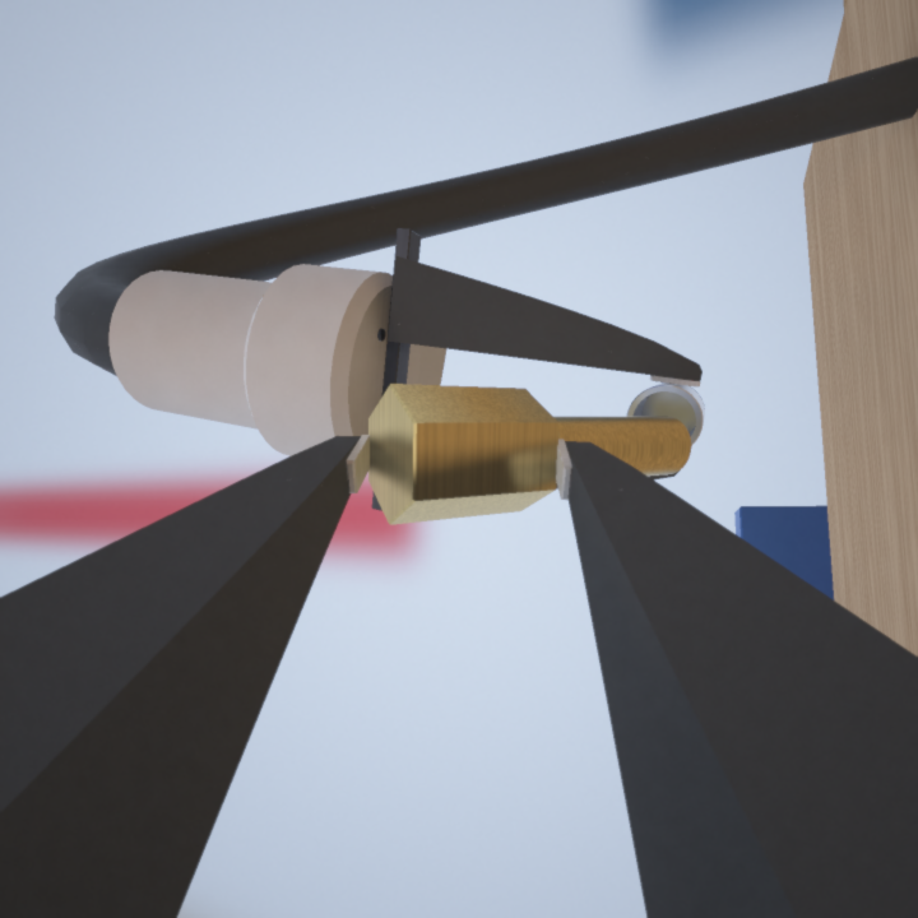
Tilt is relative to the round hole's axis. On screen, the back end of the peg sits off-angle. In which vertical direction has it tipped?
Up

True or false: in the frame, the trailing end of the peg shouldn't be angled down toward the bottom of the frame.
False

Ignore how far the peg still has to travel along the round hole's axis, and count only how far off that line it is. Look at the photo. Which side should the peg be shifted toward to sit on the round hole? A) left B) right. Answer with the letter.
A

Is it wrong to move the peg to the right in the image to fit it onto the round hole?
Yes

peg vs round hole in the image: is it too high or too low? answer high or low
low

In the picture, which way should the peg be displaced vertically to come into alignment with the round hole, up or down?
Up

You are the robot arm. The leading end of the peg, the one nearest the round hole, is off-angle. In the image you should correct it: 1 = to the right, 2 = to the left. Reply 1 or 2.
2

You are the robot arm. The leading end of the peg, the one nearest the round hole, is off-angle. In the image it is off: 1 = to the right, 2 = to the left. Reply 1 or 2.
1

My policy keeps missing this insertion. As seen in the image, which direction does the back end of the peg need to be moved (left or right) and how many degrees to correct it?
Right, 36 degrees
